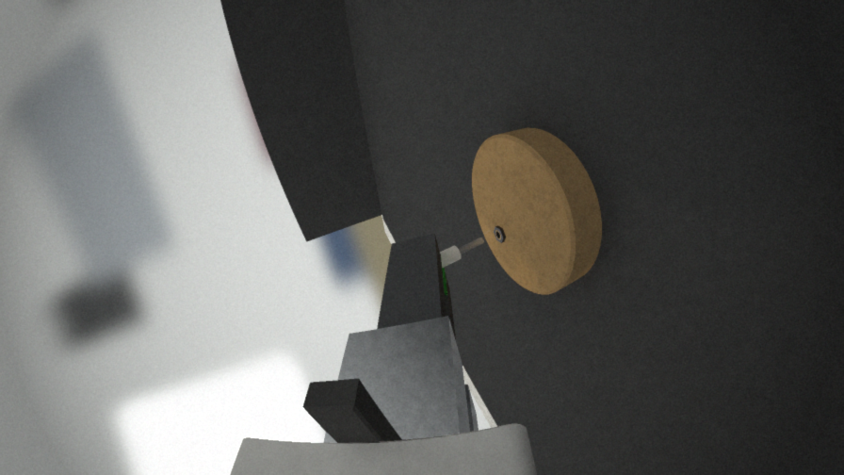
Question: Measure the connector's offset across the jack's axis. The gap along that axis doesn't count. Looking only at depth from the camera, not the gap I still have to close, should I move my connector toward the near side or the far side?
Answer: Toward the far side.
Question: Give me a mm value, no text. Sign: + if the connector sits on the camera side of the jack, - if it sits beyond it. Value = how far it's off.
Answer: 5
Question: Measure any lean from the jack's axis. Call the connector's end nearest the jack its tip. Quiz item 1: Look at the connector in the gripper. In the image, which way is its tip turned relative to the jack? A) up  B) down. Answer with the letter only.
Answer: A
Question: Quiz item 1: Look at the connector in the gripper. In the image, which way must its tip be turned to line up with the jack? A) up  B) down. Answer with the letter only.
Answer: B
